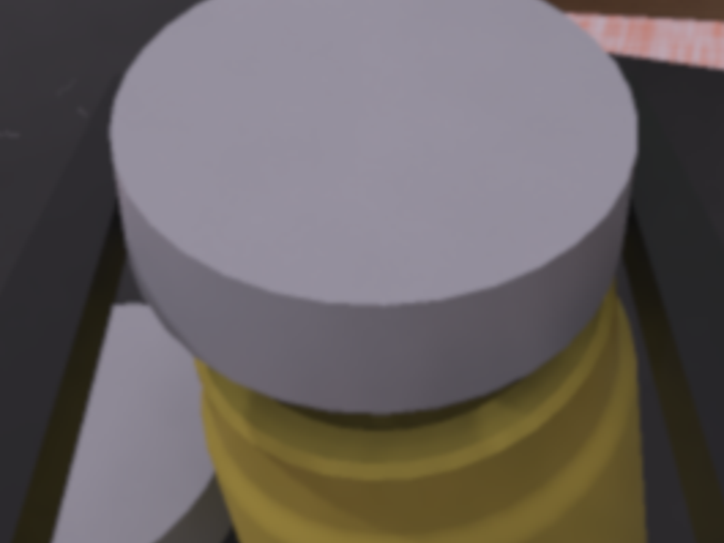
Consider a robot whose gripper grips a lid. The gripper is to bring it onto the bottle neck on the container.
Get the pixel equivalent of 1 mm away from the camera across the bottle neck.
6.4
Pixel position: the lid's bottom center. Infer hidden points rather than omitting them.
(374, 196)
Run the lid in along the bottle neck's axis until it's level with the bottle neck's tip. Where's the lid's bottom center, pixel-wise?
(389, 271)
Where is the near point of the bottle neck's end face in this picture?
(435, 456)
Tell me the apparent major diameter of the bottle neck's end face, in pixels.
414 px
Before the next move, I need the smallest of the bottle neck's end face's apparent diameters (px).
319 px
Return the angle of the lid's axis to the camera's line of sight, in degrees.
46°
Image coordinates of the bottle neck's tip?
(397, 272)
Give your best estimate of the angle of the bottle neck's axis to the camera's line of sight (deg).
44°
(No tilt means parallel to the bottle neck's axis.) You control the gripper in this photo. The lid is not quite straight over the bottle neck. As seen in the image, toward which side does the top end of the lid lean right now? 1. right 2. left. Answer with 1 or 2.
1
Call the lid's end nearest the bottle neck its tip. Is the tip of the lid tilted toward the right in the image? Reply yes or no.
no
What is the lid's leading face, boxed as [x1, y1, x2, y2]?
[129, 51, 621, 414]
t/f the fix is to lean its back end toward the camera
false
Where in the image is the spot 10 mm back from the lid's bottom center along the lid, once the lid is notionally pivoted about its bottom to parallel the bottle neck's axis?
(360, 128)
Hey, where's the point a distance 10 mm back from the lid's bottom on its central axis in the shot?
(374, 128)
